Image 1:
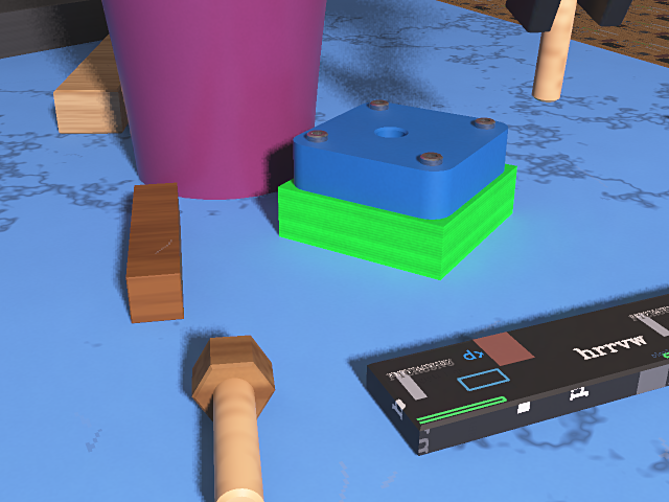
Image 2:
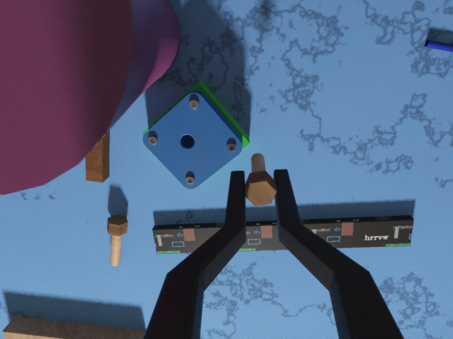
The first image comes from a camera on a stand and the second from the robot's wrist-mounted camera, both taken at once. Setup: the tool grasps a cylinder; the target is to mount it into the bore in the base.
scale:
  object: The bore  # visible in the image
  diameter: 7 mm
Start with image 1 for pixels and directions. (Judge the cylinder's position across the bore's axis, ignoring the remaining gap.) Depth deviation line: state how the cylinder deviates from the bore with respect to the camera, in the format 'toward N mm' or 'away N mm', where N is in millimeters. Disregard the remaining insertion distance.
away 11.1 mm
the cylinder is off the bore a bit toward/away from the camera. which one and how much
away, 11.1 mm
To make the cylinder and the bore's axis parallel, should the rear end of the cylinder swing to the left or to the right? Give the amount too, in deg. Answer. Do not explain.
Left, 3 deg
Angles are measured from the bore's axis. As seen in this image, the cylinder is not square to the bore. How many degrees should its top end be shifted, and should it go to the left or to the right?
3 degrees, to the left
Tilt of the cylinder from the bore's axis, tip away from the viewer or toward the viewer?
Away
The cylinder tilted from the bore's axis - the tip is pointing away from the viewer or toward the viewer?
Away
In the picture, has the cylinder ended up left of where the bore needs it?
No
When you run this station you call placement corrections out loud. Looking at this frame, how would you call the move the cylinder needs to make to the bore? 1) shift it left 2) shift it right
1
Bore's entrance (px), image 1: [391, 132]
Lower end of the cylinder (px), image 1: [545, 98]
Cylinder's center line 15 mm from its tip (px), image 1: [555, 36]
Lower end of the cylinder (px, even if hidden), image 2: [257, 158]
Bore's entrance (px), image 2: [187, 141]
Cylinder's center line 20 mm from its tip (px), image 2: [259, 176]
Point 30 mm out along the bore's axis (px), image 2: [175, 159]
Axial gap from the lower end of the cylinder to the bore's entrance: 6.7 mm
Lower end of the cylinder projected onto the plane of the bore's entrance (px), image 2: [257, 154]
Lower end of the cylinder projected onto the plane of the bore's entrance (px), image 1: [542, 125]
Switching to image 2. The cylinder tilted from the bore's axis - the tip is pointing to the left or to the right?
Left
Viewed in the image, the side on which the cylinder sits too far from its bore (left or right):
Right
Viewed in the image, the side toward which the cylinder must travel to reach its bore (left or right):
Left
